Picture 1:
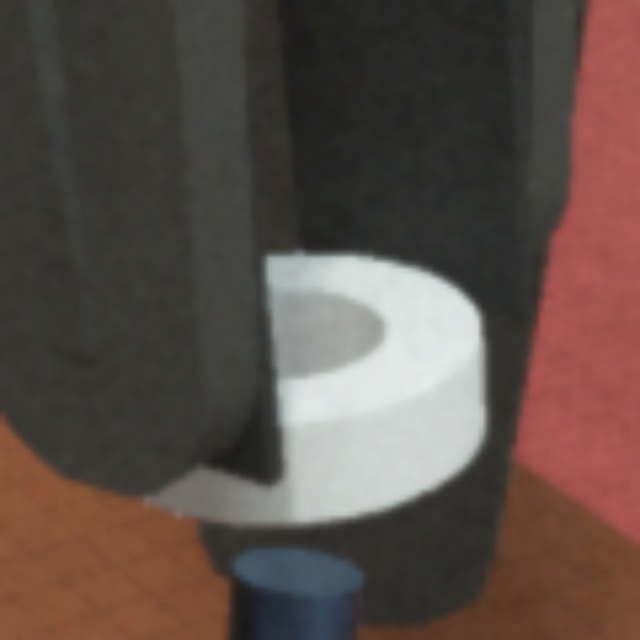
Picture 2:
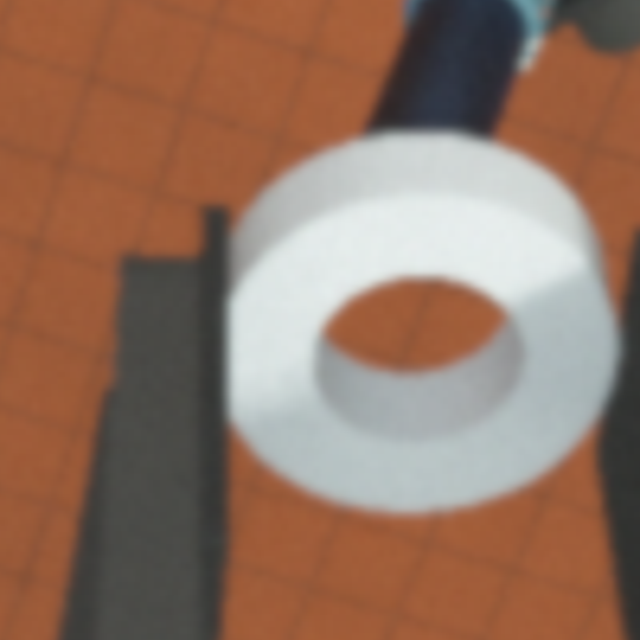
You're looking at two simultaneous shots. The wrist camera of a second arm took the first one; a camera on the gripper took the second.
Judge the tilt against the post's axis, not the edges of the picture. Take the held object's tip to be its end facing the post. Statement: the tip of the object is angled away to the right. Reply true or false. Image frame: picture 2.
false

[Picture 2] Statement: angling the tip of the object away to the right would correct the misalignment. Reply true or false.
true

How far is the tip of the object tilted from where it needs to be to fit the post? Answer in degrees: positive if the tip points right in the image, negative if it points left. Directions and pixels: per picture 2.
-15°

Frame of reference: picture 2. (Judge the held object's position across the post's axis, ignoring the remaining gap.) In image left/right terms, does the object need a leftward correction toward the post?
Yes

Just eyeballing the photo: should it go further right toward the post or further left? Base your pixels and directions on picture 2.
It should go further left.
